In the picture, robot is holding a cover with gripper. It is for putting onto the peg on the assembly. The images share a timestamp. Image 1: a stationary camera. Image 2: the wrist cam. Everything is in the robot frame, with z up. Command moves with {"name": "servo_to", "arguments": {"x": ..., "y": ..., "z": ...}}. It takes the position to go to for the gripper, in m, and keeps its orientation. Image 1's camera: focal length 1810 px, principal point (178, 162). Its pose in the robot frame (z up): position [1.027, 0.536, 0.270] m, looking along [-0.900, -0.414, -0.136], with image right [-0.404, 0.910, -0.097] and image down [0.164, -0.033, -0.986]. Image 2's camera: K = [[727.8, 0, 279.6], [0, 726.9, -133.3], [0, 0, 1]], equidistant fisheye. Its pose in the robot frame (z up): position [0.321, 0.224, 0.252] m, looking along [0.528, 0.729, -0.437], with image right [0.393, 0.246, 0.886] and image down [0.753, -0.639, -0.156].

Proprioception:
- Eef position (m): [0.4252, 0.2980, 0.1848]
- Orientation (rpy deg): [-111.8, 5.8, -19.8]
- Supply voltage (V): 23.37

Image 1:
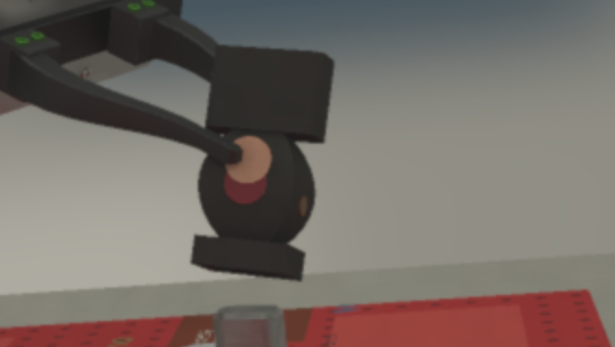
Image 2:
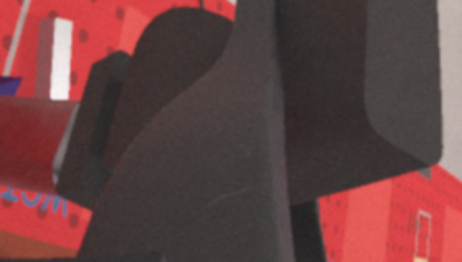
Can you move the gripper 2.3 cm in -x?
{"name": "servo_to", "arguments": {"x": 0.4022, "y": 0.2980, "z": 0.1848}}
